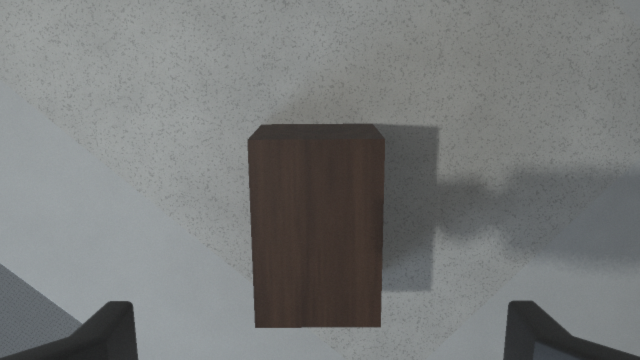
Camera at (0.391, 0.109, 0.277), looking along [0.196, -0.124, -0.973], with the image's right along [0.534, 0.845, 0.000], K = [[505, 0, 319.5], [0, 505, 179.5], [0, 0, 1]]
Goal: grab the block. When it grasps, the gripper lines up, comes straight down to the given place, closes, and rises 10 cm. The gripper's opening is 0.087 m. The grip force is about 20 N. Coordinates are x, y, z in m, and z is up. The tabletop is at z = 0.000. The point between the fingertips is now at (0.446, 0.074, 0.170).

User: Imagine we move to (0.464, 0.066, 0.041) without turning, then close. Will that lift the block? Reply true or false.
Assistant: true

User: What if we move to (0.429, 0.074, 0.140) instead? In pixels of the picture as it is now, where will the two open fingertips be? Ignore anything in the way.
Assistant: (136, 242) and (439, 241)
